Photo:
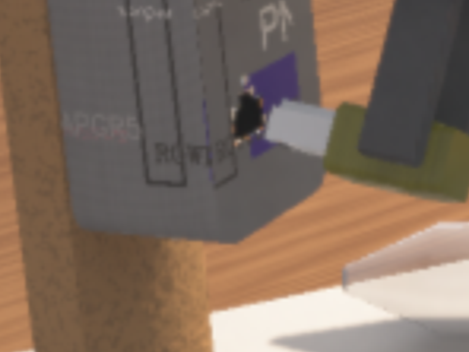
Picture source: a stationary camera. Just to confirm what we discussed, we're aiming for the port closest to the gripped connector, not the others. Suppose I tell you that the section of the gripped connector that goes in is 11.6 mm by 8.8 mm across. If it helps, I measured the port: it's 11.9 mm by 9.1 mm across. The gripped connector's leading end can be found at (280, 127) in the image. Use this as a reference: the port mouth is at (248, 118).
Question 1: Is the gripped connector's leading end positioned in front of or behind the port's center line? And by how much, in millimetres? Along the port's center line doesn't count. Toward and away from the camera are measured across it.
In front, 5.4 mm
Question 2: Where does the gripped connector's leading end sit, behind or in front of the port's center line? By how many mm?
In front, 5.4 mm
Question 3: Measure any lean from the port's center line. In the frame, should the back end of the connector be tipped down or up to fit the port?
up
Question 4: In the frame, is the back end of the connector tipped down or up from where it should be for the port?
down
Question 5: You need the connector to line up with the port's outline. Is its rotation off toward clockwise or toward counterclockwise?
It's off toward clockwise.
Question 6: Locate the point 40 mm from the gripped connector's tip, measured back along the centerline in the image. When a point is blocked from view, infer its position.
(457, 166)
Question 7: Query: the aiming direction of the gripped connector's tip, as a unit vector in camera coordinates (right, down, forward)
[-0.85, -0.14, 0.51]
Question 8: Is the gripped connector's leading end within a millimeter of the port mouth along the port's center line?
No
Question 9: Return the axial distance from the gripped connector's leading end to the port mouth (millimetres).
10.9 mm
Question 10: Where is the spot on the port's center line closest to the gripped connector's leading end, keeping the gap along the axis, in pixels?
(293, 121)
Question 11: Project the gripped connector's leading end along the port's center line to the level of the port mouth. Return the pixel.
(234, 124)
